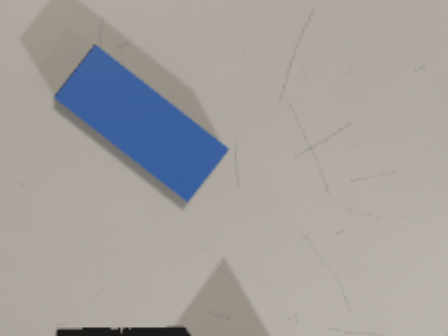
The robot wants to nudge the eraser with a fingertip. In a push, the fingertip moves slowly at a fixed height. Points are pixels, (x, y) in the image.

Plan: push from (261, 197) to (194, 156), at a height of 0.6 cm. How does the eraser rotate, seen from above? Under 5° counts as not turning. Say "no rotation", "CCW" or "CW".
no rotation
